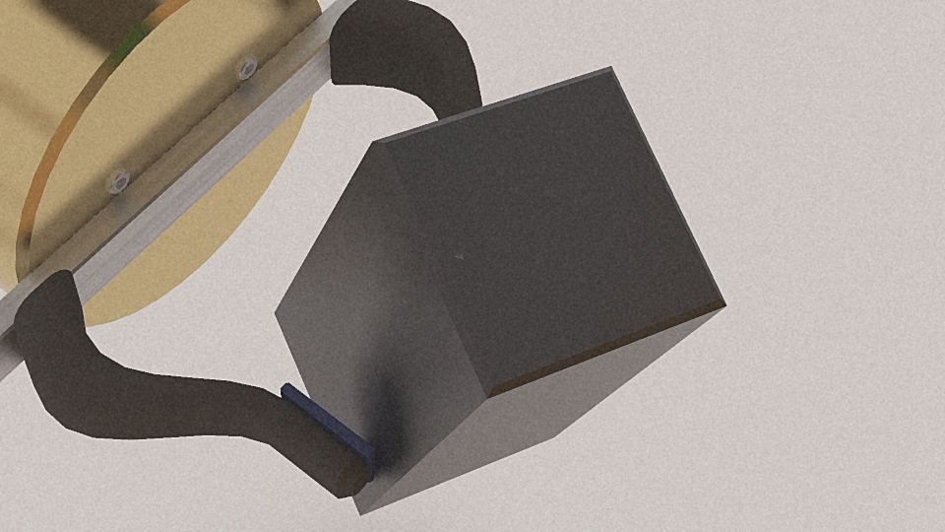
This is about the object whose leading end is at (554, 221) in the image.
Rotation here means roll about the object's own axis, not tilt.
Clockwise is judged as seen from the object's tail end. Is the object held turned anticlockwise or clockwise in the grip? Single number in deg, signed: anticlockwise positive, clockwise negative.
25
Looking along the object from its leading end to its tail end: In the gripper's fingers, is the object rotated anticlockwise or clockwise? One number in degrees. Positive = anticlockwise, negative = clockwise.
-25
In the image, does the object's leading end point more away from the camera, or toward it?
Toward
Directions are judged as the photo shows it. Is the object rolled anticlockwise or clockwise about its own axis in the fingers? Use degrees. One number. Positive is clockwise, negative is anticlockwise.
25
